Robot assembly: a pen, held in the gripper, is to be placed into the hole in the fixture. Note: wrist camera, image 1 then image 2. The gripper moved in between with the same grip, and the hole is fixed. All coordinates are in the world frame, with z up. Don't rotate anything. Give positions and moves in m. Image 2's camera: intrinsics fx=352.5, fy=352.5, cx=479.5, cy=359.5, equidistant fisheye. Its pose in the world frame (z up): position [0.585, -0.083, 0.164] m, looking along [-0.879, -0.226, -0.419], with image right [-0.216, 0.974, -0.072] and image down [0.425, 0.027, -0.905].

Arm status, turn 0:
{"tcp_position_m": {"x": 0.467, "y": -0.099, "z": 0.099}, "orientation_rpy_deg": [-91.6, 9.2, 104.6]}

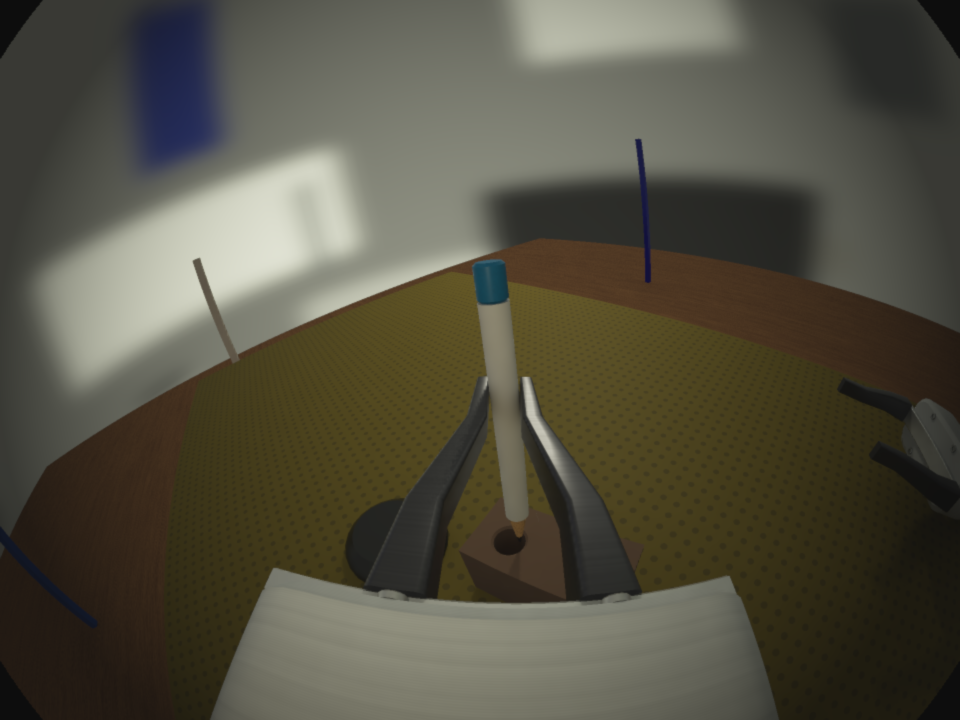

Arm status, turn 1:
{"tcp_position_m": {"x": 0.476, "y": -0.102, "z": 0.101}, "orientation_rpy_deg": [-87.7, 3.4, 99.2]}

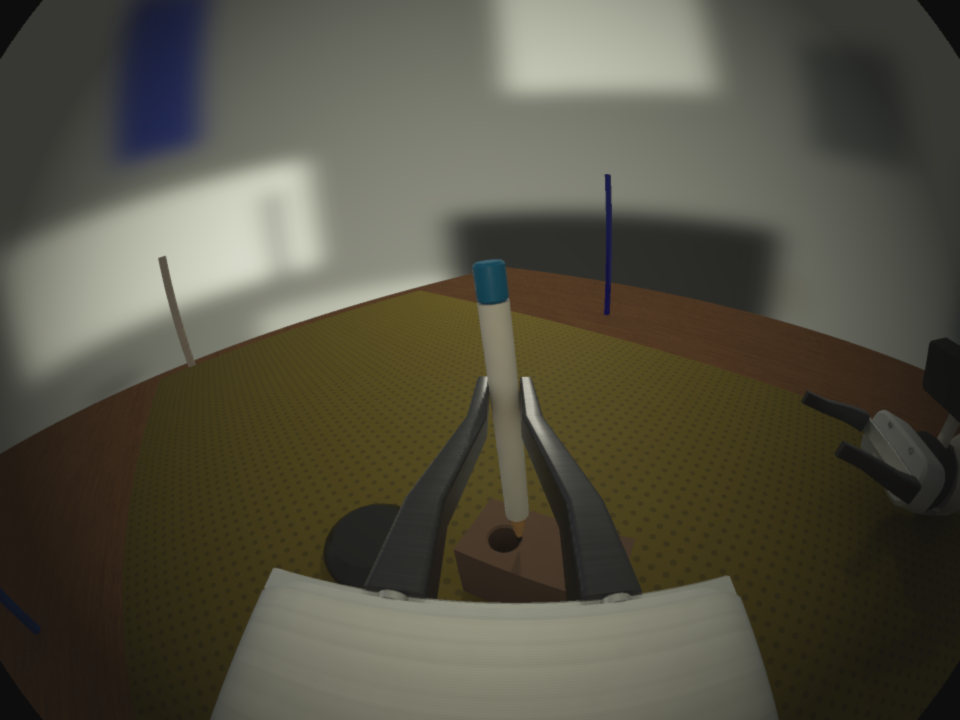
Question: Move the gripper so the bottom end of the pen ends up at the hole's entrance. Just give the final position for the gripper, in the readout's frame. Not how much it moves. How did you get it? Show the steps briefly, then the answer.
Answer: Now at {"x": 0.476, "y": -0.102, "z": 0.101}
Move by {"x": -0.003, "y": -0.008, "z": -0.003}
x: 0.476 - 0.003 = 0.473
y: -0.102 - 0.008 = -0.110
z: 0.101 - 0.003 = 0.098
So: {"x": 0.473, "y": -0.110, "z": 0.098}
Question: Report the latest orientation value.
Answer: [-87.7, 3.4, 99.2]
